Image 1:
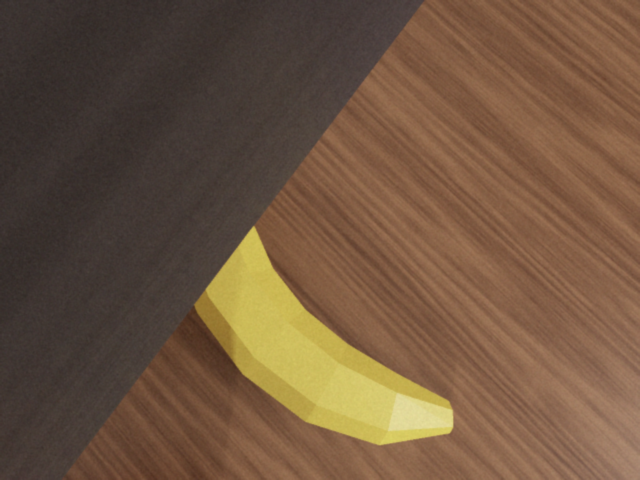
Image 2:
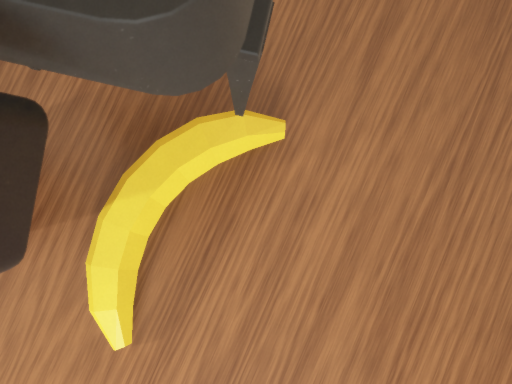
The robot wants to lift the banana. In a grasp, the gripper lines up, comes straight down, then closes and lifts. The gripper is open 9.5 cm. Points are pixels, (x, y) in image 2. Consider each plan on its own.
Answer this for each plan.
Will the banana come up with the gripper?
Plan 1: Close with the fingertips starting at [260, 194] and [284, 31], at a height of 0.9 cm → No
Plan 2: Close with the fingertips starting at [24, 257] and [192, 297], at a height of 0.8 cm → Yes
